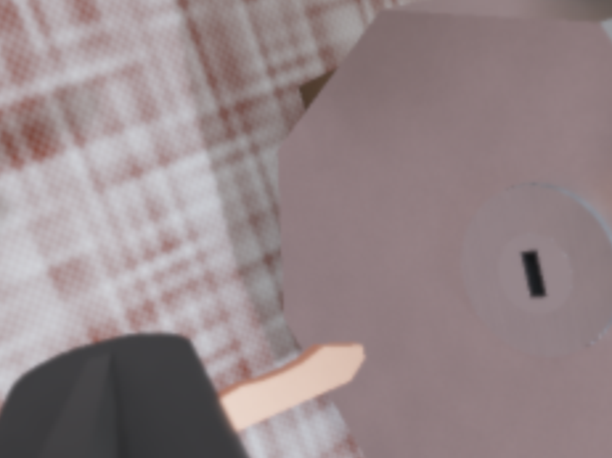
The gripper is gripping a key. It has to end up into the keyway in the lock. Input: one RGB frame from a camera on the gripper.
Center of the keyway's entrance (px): (533, 274)
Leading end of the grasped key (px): (358, 350)
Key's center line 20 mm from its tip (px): (244, 399)
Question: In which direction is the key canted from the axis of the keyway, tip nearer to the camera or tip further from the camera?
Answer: Nearer
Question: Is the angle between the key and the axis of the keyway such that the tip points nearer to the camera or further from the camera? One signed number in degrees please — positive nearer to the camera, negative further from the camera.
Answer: 9.3
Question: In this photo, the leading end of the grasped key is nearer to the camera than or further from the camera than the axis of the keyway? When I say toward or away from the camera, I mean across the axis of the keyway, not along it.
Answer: Further
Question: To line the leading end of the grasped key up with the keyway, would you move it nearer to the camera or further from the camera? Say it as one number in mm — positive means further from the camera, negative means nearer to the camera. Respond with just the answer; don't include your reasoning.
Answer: -9.9
